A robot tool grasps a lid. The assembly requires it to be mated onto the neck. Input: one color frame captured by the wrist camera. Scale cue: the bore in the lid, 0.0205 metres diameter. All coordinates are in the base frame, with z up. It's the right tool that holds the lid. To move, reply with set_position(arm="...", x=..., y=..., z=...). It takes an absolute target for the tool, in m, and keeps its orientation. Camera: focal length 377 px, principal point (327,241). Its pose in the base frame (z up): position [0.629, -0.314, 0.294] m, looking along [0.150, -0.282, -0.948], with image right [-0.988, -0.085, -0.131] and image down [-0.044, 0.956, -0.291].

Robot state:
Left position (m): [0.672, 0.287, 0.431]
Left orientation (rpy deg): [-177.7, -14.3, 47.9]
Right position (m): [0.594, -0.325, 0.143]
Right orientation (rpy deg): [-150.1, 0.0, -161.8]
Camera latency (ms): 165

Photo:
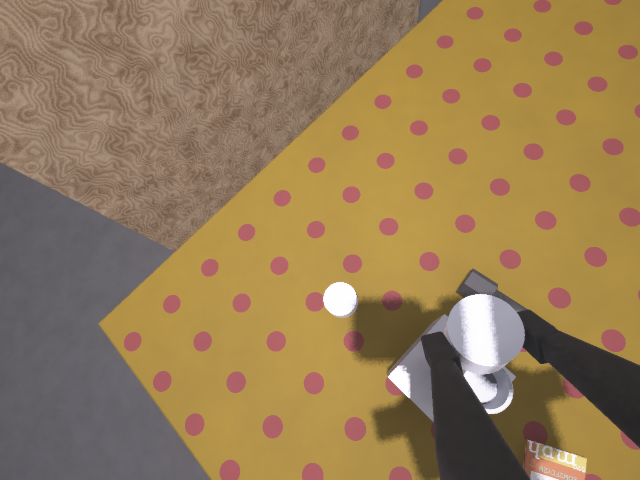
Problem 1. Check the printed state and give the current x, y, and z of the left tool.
[0.672, 0.287, 0.431]

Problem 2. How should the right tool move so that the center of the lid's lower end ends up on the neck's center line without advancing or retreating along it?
set_position(arm="right", x=0.589, y=-0.308, z=0.143)

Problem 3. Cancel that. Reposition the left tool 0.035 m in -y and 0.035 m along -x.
set_position(arm="left", x=0.637, y=0.252, z=0.431)
